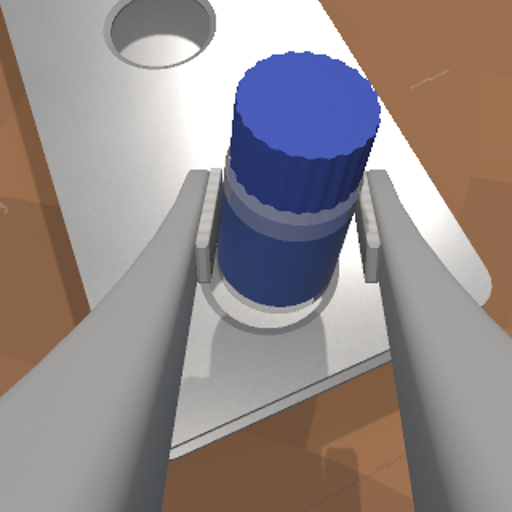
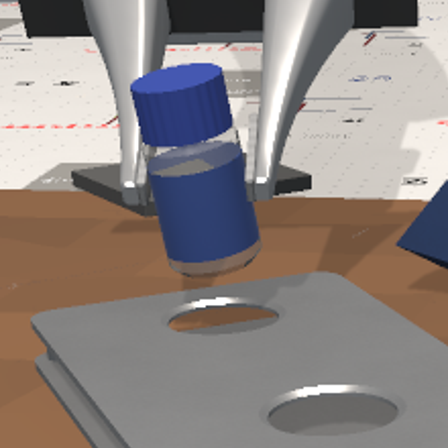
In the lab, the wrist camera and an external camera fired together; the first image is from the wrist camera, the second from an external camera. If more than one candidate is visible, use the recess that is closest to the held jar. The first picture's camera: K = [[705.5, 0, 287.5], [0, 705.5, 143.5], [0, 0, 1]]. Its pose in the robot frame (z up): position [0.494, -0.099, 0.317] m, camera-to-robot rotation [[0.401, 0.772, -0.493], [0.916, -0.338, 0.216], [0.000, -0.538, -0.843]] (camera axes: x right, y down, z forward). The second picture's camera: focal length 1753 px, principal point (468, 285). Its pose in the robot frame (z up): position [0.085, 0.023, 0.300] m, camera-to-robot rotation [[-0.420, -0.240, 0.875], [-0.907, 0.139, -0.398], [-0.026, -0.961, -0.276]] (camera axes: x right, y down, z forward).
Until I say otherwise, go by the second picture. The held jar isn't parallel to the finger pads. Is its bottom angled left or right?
right
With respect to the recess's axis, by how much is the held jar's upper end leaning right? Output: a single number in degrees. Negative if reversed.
-8
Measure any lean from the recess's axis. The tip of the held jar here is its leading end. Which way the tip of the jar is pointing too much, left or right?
It points too much to the right.
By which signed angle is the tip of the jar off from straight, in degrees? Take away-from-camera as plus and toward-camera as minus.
+7°
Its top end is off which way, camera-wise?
Toward the camera.
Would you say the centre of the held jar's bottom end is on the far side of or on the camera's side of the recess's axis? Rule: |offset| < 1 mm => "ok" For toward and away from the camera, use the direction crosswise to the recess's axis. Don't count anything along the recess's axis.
far side
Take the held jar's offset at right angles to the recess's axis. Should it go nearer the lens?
Yes
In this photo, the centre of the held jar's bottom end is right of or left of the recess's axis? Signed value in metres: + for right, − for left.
-0.001
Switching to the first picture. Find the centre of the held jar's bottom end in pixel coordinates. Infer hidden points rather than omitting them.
(274, 265)
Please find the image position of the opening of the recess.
(269, 265)
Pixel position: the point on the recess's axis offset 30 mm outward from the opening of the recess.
(264, 191)
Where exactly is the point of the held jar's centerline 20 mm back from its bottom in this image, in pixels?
(287, 201)
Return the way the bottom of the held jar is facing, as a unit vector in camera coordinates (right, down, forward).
[-0.12, 0.64, 0.76]
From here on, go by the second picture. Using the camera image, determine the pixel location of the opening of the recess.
(223, 315)
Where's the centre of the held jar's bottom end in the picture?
(217, 262)
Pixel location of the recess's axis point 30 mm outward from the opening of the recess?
(214, 182)
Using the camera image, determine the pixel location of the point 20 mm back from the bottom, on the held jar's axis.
(198, 178)
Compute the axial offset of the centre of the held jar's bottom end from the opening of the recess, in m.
0.011
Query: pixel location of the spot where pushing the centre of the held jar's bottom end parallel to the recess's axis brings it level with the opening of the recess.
(220, 309)
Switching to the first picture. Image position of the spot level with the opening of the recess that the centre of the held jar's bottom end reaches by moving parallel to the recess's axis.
(275, 288)
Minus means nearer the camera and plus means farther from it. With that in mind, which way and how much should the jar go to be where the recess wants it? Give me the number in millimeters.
+5 mm
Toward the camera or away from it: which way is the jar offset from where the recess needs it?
Toward
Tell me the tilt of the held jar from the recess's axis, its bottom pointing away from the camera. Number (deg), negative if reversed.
-7
